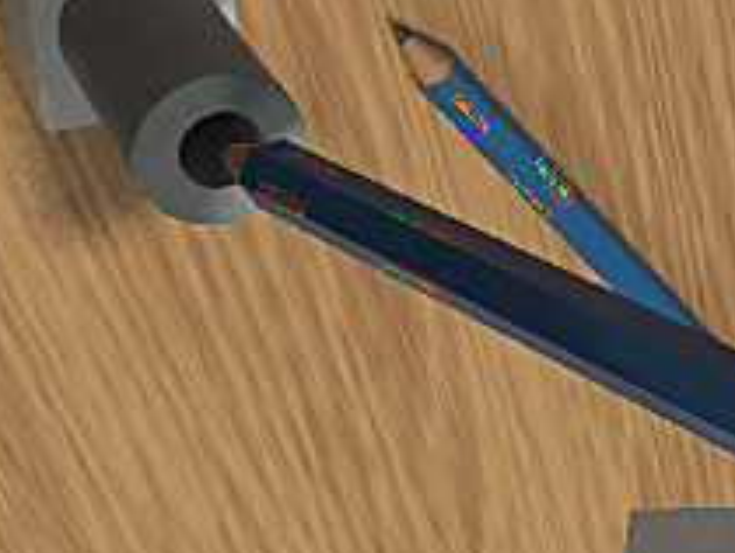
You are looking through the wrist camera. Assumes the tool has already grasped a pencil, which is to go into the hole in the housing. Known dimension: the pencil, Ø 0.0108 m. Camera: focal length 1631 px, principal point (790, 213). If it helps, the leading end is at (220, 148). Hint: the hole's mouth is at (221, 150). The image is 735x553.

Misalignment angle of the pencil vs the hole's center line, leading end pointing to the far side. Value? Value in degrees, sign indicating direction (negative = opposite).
1
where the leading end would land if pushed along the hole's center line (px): (219, 147)
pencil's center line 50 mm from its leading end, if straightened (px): (334, 313)
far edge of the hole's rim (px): (242, 180)
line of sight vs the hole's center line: 31°
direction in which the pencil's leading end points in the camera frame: [-0.74, -0.28, 0.61]
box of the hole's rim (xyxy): [177, 111, 263, 188]
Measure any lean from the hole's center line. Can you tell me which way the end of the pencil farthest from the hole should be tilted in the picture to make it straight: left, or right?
Left
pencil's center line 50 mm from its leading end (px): (416, 244)
